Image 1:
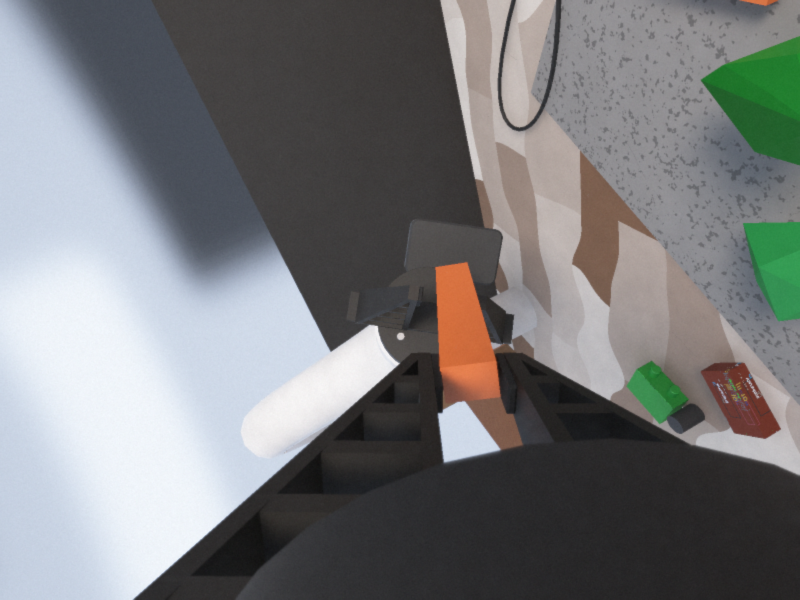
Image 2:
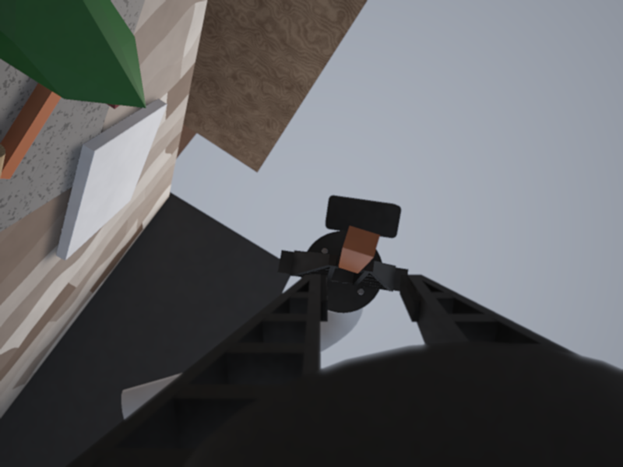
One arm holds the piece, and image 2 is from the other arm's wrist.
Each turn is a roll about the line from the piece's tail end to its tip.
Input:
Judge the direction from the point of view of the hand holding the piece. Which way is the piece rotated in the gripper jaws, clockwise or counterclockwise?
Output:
counterclockwise

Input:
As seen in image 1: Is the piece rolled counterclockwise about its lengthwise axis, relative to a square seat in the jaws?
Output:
yes

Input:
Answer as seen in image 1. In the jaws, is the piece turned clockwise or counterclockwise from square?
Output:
counterclockwise

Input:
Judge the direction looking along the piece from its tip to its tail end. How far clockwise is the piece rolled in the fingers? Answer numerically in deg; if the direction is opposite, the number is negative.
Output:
9.3
